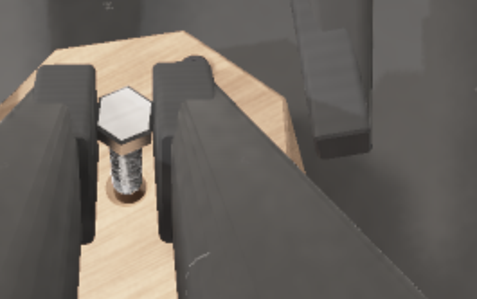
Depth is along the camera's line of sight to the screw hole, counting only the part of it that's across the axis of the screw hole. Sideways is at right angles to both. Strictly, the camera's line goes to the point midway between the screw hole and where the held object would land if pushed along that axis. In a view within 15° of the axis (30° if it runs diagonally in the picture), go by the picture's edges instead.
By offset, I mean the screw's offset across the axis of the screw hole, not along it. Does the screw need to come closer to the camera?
No.
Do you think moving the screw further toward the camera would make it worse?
Yes
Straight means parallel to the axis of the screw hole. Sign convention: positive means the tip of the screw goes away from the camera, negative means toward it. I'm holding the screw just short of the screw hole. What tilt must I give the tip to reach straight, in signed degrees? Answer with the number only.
-13
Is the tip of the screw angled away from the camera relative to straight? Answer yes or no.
yes
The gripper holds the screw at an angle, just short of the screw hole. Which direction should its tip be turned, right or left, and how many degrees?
Right, 9 degrees
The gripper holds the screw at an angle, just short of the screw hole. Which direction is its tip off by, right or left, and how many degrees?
Left, 9 degrees
